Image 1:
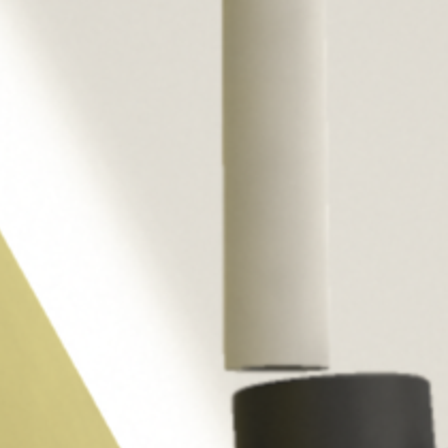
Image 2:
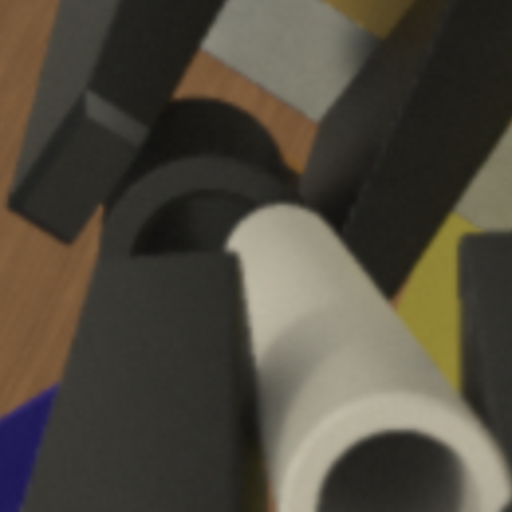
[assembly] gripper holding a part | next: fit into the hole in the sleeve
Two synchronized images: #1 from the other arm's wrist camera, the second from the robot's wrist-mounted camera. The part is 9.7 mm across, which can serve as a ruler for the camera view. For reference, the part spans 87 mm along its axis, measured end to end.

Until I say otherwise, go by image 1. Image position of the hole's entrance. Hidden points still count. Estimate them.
(330, 386)
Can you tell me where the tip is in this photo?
(276, 369)
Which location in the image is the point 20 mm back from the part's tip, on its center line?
(274, 152)
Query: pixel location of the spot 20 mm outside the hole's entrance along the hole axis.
(315, 181)
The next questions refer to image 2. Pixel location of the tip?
(283, 263)
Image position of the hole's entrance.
(209, 267)
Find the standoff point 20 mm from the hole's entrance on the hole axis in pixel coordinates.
(218, 323)
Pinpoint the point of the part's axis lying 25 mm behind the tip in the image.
(302, 304)
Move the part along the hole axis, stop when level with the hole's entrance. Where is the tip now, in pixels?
(281, 259)
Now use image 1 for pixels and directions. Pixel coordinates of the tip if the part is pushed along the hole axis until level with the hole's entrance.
(277, 385)
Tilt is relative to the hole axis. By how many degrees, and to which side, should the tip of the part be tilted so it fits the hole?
3° to the right
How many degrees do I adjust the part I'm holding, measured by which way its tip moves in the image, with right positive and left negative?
3°
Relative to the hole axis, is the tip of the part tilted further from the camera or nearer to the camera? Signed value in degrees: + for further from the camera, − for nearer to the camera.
4
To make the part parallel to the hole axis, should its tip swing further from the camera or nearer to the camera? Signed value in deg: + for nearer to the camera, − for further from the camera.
4
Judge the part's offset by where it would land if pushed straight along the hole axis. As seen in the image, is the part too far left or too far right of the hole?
Too far left
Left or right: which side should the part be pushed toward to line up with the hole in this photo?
right
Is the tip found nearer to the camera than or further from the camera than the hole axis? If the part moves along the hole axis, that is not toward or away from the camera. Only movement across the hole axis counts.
nearer
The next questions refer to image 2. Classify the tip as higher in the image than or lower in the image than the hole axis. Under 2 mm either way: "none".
none
